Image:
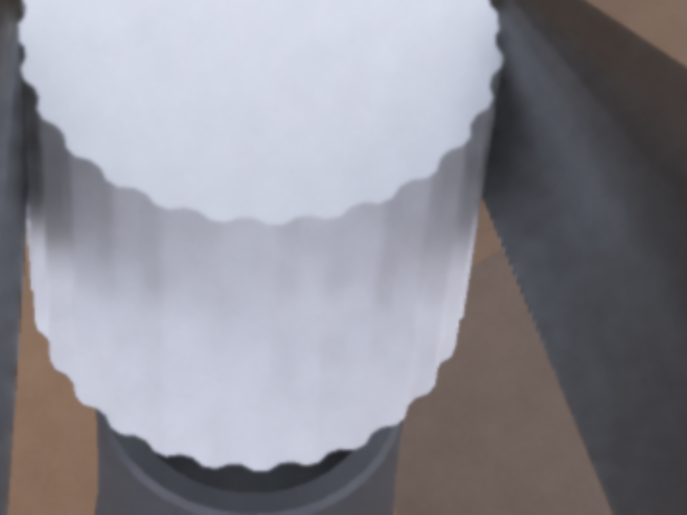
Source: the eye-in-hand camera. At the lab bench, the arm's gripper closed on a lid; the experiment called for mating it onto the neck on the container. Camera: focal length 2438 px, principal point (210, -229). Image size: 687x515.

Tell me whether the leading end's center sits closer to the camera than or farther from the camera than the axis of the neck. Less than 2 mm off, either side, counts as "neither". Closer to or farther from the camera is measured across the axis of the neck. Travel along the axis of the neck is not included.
neither

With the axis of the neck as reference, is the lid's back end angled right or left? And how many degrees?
0°

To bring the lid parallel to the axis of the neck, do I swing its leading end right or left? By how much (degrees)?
0°

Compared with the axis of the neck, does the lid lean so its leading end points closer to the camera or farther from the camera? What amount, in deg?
0°

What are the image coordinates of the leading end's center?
(248, 277)

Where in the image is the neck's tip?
(250, 378)

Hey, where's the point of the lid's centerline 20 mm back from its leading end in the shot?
(258, 47)

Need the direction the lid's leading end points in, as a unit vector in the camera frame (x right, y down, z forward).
[-0.02, 0.73, 0.68]

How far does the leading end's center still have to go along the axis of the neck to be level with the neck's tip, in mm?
10.4 mm

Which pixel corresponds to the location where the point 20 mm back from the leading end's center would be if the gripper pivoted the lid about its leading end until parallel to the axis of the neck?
(257, 47)

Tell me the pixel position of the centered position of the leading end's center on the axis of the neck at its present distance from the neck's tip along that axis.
(255, 276)

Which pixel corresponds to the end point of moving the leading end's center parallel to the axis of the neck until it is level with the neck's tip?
(243, 379)

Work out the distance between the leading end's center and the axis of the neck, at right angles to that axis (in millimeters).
0.4 mm
